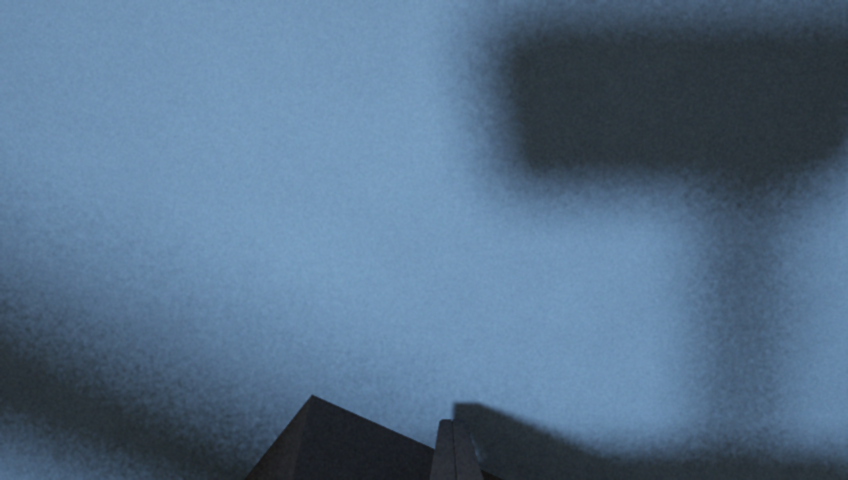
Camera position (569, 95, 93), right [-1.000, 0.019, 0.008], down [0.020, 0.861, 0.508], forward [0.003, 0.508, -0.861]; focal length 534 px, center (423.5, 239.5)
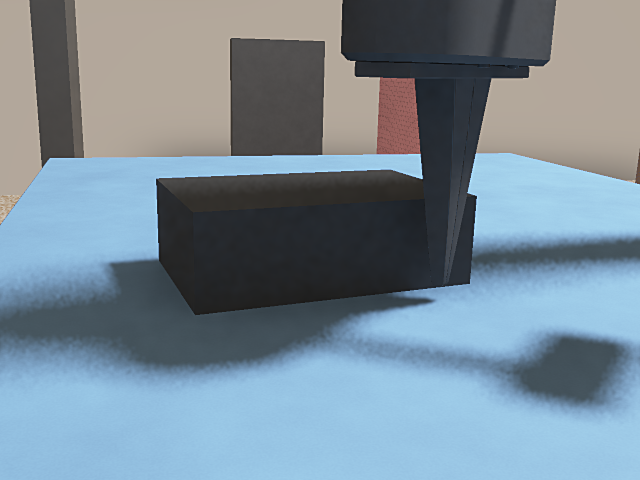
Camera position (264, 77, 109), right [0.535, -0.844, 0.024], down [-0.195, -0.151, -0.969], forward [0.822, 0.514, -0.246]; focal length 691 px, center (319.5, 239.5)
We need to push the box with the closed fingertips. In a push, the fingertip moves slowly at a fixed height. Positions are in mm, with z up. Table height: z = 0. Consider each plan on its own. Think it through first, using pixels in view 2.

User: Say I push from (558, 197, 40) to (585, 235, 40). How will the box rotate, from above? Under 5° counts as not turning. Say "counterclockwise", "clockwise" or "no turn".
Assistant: Center of mass: (309, 229)
Path: (438, 221) to (390, 202)
Looking along the push, its line passes 38 mm right of the center of mass.
Pushing on the right turns it counterclockwise.
Answer: counterclockwise

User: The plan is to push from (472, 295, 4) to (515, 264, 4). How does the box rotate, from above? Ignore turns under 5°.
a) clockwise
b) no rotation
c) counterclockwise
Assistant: Center of mass: (309, 229)
Path: (152, 302) to (265, 290)
Looking along the push, its line passes 36 mm right of the center of mass.
Pushing on the right turns it counterclockwise.
Answer: c
